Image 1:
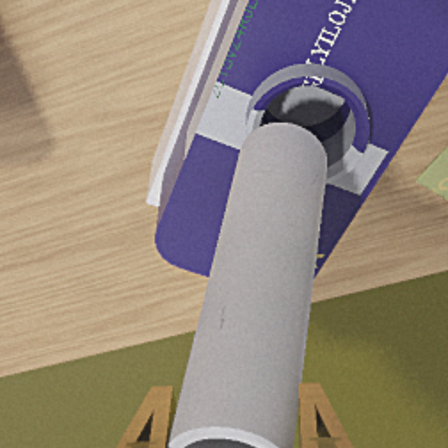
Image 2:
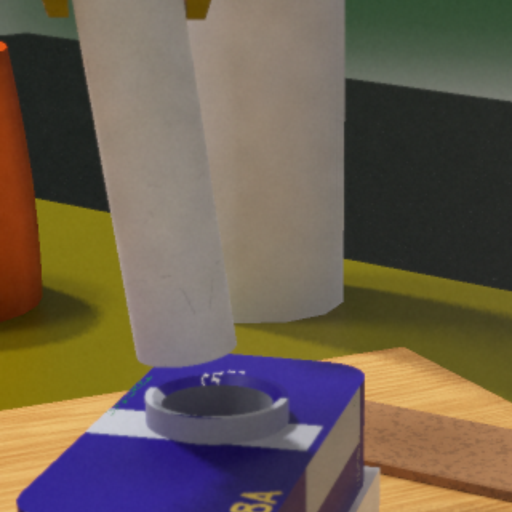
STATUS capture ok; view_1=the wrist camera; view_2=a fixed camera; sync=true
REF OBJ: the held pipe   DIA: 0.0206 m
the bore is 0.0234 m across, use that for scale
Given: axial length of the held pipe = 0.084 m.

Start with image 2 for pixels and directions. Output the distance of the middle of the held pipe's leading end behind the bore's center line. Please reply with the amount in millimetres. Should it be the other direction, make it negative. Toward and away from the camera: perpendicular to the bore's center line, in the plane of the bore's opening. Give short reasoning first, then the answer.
Image 2: leading end at x=187, y=349, bore at x=217, y=394
Image 1: leading end at x=283, y=162, bore at x=307, y=135
Let g be the gap along the axis, d the offset away from image 2's camera, and s the offset to the right in image 2
s ≈ -6.1 mm
In image 2 it looks 9.5 mm out along the axis: 0.94 g + 0.33 d = 9.5
In image 1 it looks 5.4 mm out along the axis: 0.54 g - 0.82 d + 0.18 s = 5.4
Solving: g = 10.5 mm, d = -1.0 mm
Final answer: -1.0
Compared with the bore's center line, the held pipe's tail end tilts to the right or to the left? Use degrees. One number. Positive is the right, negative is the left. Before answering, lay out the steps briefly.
Leading end at x=187, y=349
50 mm back along its center line: x=147, y=112
If it were straight, that would be at x=180, y=109
The difference has a component of 33.4 px to the left
At about 5.2 px/mm, that's 33.4 / 5.2 = 6.4 mm
Its tail end leans asin(6.4 / 50) = 7° that way, so its leading end points to the right
Final answer: -7
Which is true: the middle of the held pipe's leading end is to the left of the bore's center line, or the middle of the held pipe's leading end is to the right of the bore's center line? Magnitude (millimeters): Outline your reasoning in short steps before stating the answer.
Leading end at x=187, y=349, bore at x=217, y=394
Gap along the axis ≈ 10.5 mm
Pushed straight in, it lands at x=188, y=396
Its miss has a component of 29.2 px to the left
Scale that way ≈ 4.83 px/mm
Offset = 29.2 / 4.83 = 6.0 mm
Final answer: 6.0 mm left
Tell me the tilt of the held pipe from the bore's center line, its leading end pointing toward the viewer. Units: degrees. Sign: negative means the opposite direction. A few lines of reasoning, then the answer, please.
If it were straight, the held pipe would be seen about 72° from end-on
It's seen about 71° from end-on
Its tail end leans 72 - 71 = 1° toward the viewer, so its leading end points away from the viewer
Final answer: -1
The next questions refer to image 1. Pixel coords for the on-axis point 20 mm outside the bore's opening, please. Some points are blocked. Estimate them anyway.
x=311, y=186
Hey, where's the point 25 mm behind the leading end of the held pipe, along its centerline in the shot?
x=270, y=232
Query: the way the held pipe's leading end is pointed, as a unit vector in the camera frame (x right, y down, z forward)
[0.11, -0.79, 0.61]
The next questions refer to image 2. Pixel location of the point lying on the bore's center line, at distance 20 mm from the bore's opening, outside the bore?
x=215, y=304
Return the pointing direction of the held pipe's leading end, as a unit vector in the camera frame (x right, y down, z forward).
[0.06, 0.92, 0.40]
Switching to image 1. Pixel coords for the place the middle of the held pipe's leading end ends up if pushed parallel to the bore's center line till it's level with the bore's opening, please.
x=282, y=136
